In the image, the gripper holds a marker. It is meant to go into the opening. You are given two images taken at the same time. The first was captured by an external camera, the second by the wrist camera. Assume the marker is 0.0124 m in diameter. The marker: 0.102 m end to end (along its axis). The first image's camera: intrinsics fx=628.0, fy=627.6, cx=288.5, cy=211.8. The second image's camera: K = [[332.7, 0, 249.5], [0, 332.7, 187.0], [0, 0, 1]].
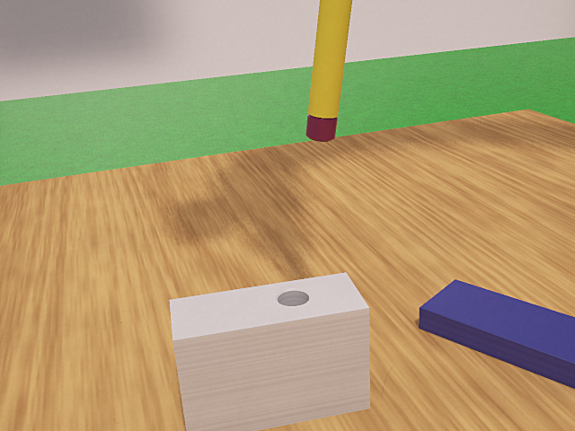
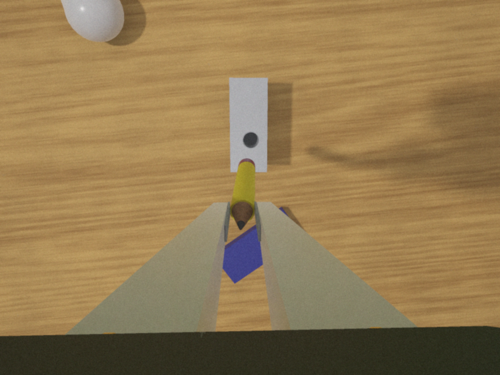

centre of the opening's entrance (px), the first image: x=293, y=296
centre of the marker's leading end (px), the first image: x=320, y=138
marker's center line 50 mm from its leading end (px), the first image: x=334, y=13
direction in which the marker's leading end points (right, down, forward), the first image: [-0.09, 0.91, 0.39]
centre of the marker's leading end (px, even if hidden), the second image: x=246, y=166
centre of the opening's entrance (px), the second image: x=251, y=140
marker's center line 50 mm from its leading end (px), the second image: x=244, y=189
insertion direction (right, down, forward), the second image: [-0.03, -0.20, 0.98]
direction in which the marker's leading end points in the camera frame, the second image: [0.02, -0.33, 0.94]
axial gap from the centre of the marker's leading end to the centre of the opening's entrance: 76 mm
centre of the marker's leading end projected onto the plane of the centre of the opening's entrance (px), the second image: x=245, y=155
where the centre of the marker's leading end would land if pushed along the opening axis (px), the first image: x=326, y=297

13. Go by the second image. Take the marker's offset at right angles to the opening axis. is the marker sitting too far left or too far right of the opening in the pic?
too far left

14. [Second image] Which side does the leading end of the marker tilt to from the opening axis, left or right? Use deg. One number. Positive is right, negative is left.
2

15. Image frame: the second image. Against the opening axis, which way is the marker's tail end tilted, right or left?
left

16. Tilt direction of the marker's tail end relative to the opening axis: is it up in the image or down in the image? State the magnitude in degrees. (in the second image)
down, 8°

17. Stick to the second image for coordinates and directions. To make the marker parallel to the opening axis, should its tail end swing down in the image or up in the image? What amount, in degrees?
up, 8°

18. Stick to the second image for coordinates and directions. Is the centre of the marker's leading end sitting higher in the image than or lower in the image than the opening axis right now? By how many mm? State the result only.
lower, 14 mm

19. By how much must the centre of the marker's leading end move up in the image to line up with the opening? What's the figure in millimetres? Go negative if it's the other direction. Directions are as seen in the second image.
14
